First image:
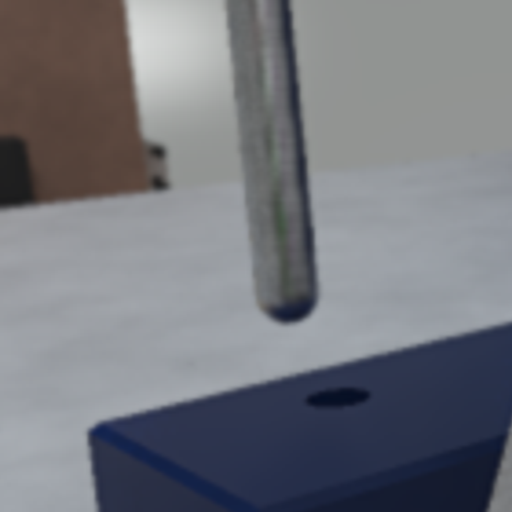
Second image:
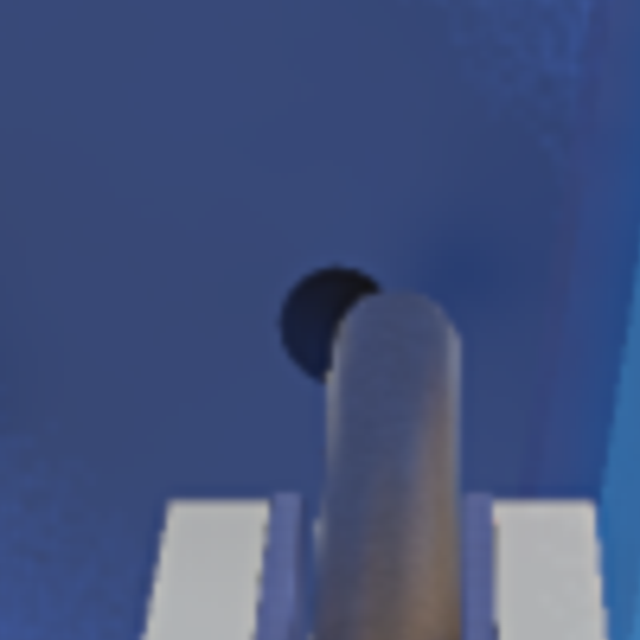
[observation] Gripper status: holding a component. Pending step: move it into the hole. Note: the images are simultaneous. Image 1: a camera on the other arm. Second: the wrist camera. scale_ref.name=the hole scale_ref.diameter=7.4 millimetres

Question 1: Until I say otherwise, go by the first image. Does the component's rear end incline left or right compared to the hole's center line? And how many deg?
left, 1 degree
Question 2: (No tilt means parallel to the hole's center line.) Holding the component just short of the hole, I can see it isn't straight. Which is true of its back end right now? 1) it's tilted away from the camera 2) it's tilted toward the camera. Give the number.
1
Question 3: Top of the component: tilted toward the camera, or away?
Away
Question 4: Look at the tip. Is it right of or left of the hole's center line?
left
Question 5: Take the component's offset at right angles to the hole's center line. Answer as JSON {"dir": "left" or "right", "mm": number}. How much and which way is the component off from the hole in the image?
{"dir": "left", "mm": 4}
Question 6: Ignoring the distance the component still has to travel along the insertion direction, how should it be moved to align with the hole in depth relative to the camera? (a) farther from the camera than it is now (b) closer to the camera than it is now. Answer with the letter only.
b
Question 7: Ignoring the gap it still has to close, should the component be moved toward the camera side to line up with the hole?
Yes
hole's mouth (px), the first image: (338, 397)
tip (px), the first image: (290, 324)
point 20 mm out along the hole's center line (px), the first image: (322, 221)
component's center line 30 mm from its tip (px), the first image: (263, 55)
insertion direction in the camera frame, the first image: [0.05, 0.97, 0.25]
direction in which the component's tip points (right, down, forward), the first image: [0.10, 0.99, 0.04]
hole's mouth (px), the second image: (339, 327)
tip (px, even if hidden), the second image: (396, 332)
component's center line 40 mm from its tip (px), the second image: (386, 616)
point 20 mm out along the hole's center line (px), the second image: (263, 405)
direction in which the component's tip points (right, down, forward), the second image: [0.00, -0.43, 0.90]
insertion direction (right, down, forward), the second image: [0.18, -0.32, 0.93]
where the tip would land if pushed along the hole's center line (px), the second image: (423, 302)
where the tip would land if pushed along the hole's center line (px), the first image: (297, 393)
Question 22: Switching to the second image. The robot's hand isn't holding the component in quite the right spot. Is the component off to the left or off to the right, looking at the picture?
It's off to the right.
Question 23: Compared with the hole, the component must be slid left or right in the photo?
Left
